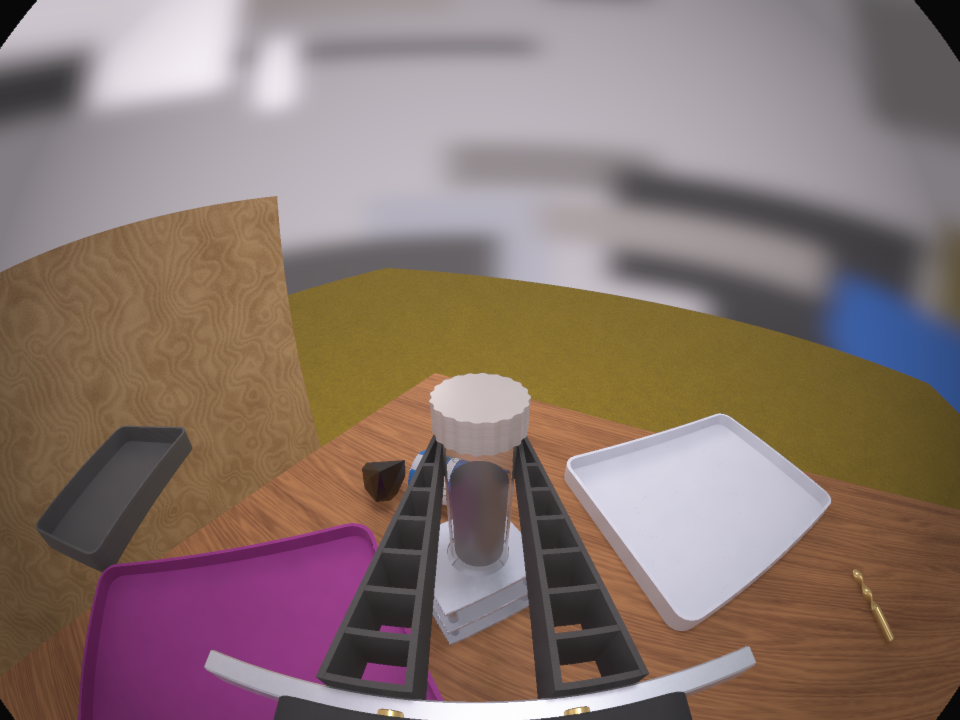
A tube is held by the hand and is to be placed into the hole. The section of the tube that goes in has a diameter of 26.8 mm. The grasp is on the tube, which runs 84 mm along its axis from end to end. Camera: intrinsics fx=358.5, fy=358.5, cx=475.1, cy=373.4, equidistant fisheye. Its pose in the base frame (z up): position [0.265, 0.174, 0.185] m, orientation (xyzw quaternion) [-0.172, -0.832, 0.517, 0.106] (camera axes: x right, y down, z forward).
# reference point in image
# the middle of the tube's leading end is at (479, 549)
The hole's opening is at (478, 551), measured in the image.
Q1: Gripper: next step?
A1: It's lined up and straight, so guide it straight in.
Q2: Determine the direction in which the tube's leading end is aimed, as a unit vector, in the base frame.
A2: [0.00, 0.00, -1.00]
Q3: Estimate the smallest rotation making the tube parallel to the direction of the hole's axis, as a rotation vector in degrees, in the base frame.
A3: [0, 0, 0]
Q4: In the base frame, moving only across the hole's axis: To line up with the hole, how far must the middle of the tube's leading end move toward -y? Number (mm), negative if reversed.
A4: 0
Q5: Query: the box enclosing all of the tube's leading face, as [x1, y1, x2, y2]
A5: [453, 530, 504, 569]
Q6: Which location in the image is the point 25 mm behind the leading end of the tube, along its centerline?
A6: (479, 515)
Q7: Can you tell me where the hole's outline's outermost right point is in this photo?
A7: (509, 550)
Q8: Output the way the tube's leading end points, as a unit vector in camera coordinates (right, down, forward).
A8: [0.00, 0.90, 0.44]
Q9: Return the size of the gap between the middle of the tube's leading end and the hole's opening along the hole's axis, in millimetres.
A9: 2
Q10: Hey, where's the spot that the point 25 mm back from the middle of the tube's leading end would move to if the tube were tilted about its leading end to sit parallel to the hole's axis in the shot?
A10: (479, 515)
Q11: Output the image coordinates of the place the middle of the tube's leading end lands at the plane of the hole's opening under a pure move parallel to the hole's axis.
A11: (479, 551)
